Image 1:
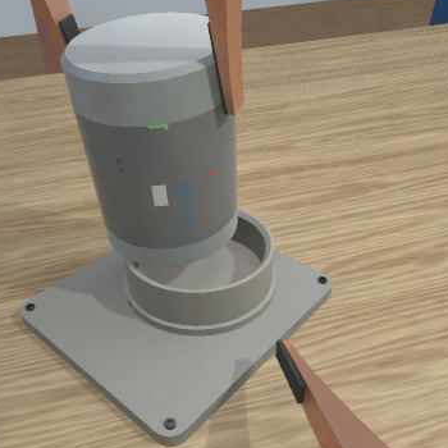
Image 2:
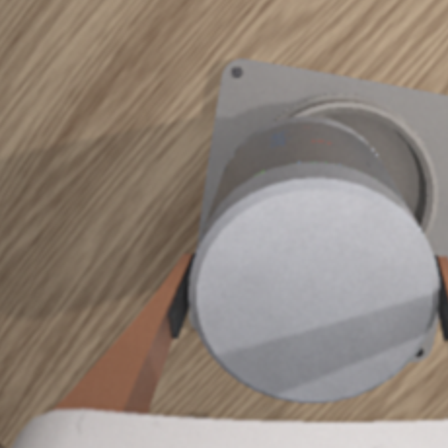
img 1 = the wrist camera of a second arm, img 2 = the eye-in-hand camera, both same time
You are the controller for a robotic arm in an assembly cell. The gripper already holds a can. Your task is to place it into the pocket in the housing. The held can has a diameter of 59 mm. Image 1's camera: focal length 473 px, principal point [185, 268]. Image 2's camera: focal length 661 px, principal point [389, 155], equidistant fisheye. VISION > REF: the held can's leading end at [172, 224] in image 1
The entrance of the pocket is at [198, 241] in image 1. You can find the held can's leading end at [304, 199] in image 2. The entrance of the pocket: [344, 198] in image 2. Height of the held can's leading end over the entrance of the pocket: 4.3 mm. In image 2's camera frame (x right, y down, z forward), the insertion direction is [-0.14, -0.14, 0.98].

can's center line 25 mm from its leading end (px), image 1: [166, 178]
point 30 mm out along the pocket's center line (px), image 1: [195, 182]
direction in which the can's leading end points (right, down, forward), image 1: [0.09, 0.71, 0.70]
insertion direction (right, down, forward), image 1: [0.05, 0.77, 0.63]
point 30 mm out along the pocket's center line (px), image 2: [350, 217]
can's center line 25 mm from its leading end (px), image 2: [307, 223]
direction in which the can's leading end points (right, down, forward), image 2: [-0.15, -0.24, 0.96]
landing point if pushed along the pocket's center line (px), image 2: [304, 197]
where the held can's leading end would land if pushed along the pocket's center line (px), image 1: [173, 232]

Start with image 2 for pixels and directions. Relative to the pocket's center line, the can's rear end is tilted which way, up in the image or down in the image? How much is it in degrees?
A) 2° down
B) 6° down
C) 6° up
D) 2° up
B

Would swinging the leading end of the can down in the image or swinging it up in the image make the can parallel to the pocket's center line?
down

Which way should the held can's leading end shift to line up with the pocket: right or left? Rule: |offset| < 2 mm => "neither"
right

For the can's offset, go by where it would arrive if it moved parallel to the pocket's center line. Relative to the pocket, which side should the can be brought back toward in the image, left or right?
Right
